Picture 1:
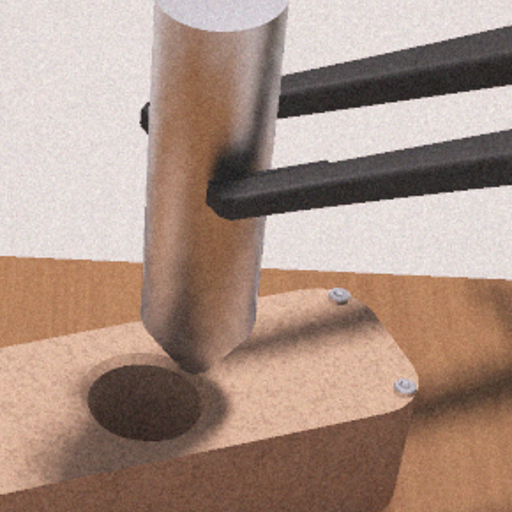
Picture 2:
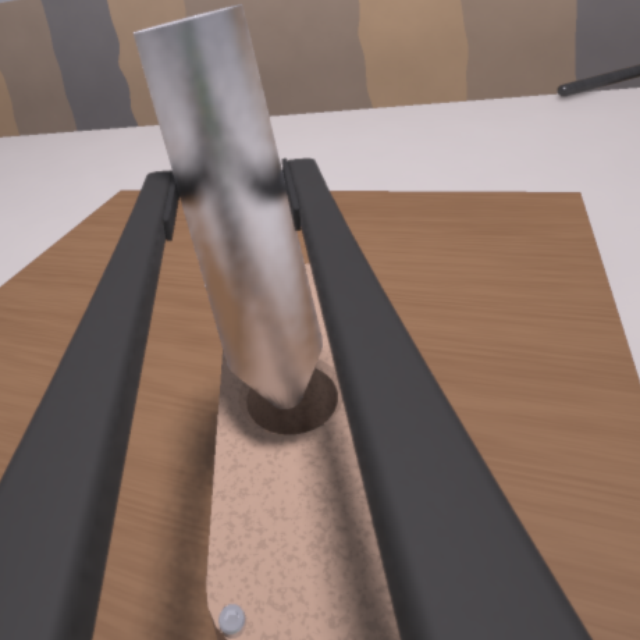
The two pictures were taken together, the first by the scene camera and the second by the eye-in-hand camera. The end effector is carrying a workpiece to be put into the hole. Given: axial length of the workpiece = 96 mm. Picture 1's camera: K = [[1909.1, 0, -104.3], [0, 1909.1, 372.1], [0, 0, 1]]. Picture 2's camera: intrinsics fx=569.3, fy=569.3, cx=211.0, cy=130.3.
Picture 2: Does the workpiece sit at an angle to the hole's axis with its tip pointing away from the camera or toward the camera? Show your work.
If it were straight, the workpiece would be seen about 47° from end-on
It's seen about 51° from end-on
Its top leans 51 - 47 = 4° away from the camera, so its tip points toward the camera
Final answer: toward
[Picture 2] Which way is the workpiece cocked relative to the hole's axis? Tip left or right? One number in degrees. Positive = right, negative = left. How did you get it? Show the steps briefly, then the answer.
Tip at (286, 398)
50 mm back along its center line: (239, 214)
If it were straight, that would be at (252, 219)
The difference has a component of 12.8 px left
At about 4.42 px/mm, that's 12.8 / 4.42 = 2.9 mm
Its top leans asin(2.9 / 50) = 3° that way, so its tip points right
Final answer: 3
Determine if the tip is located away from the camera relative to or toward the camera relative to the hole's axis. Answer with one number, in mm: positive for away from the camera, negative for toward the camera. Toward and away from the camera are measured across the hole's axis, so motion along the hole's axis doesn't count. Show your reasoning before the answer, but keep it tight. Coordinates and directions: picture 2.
Picture 2: tip at (286, 398), hole at (290, 391)
Picture 1: tip at (194, 361), hole at (145, 395)
Let g be the gap along the axis, d the offset away from picture 2's camera, and s the offset to the right in picture 2
s ≈ -1.3 mm
In picture 2 it looks -1.3 mm out along the axis: 0.74 g + 0.68 d = -1.3
In picture 1 it looks 8.5 mm out along the axis: 0.74 g - 0.33 d + 0.58 s = 8.5
Solving: g = 7.8 mm, d = -10.4 mm
Final answer: -10.4
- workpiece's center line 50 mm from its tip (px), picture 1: (207, 185)
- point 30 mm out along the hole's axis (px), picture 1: (156, 288)
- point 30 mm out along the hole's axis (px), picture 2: (272, 297)
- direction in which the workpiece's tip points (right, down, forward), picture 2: [0.25, 0.94, 0.22]
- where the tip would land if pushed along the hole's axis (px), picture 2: (291, 422)
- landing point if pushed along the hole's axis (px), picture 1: (191, 388)
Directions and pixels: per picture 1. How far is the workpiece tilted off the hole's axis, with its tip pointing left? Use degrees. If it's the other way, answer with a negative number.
-2
